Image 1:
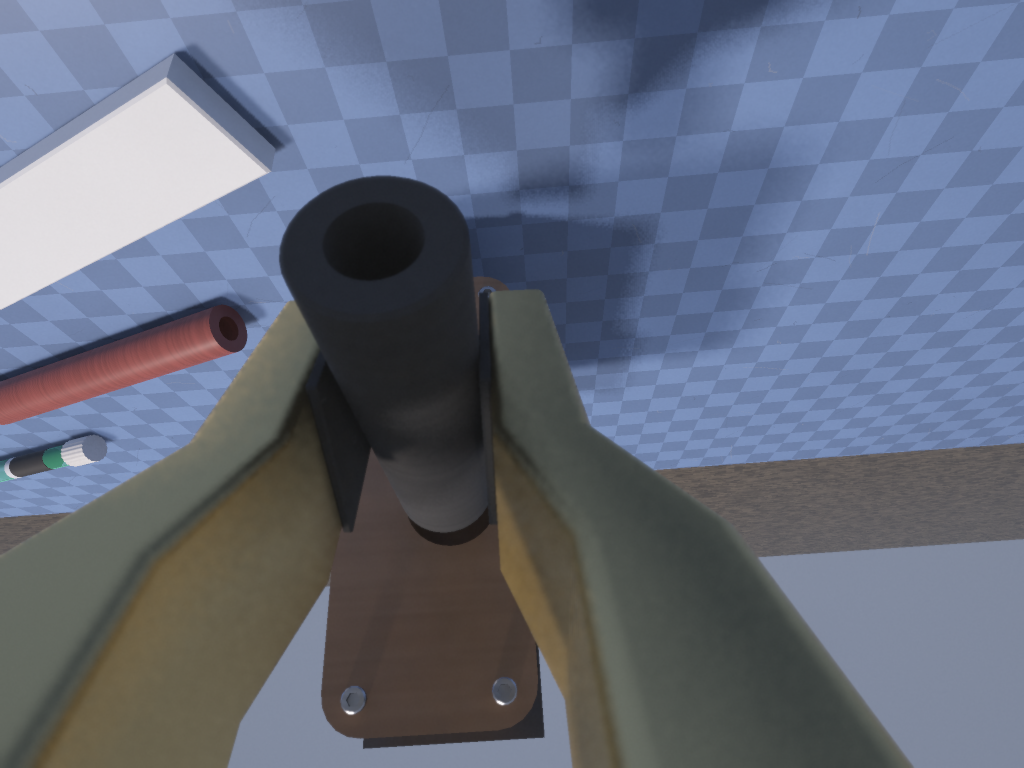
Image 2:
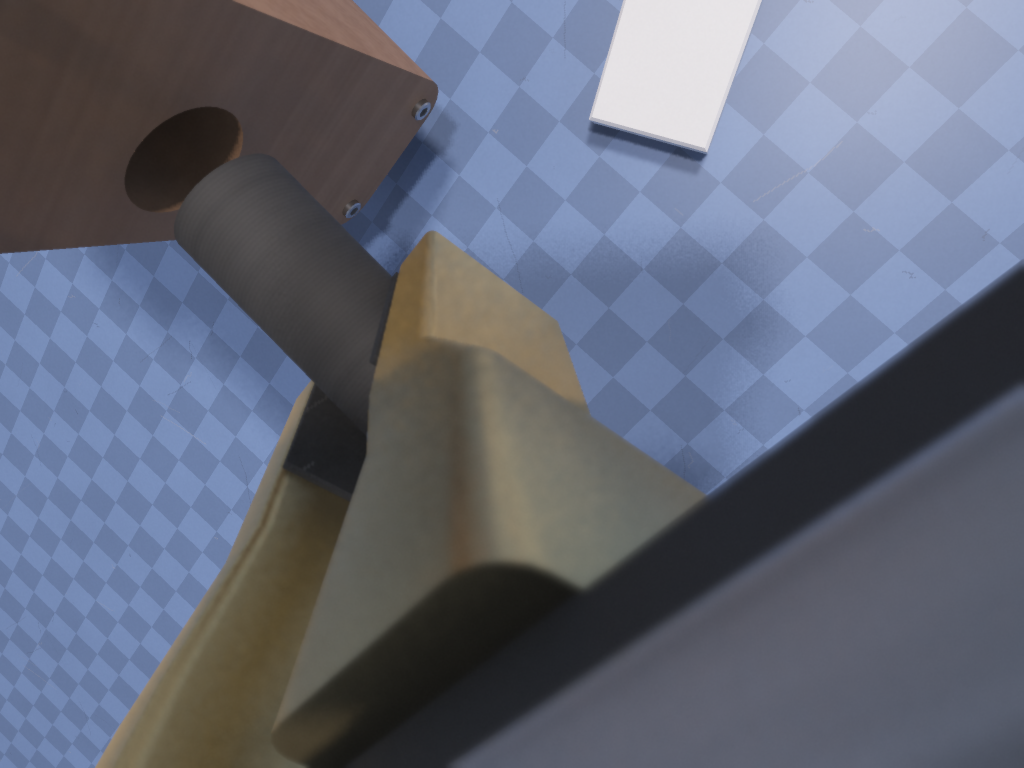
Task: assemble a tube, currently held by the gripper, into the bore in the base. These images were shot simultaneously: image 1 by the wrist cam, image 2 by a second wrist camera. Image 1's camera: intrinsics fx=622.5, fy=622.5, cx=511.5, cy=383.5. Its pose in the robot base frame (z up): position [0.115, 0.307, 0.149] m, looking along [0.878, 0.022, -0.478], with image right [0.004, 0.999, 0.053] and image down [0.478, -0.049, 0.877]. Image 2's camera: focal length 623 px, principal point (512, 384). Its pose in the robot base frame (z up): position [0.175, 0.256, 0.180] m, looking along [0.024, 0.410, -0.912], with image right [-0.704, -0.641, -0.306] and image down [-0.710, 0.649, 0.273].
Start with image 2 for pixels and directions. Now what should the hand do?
It's lined up and straight, so slide it straight in.
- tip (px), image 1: (445, 486)
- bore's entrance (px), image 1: (451, 500)
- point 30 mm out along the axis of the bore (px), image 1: (432, 434)
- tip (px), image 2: (231, 204)
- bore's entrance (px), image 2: (187, 162)
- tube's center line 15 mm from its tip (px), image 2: (313, 287)
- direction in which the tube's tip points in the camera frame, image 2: [-0.70, -0.71, 0.03]
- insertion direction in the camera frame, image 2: [-0.70, -0.71, 0.02]
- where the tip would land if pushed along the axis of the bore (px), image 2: (188, 160)
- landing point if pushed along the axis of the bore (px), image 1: (450, 500)
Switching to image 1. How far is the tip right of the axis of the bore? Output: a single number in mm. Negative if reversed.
-0.2
